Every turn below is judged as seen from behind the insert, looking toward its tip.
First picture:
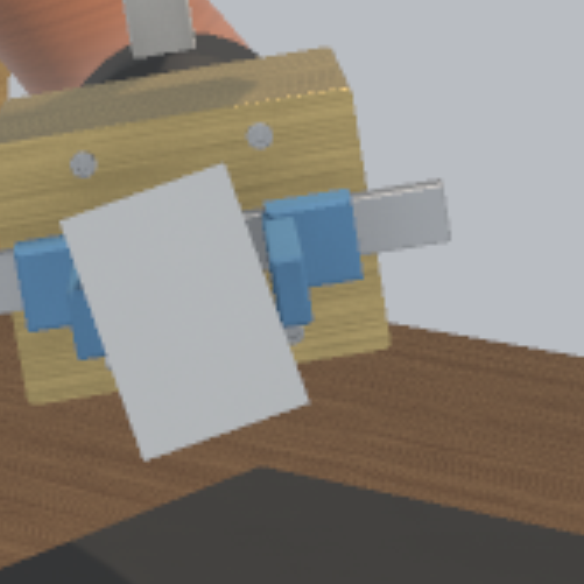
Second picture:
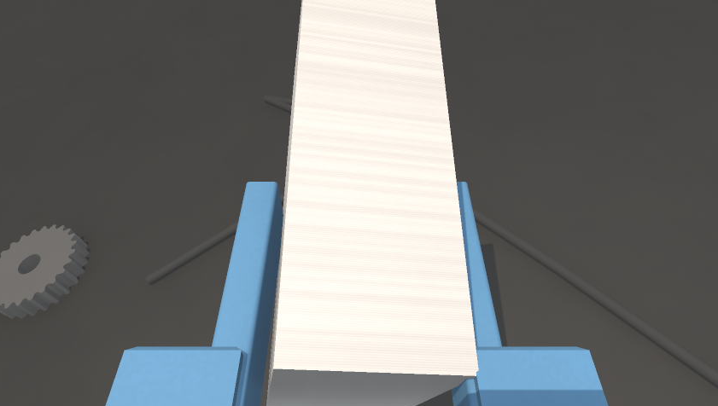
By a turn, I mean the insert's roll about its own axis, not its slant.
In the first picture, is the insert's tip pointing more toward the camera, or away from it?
toward

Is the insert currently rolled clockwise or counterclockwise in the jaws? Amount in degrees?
clockwise, 10 degrees
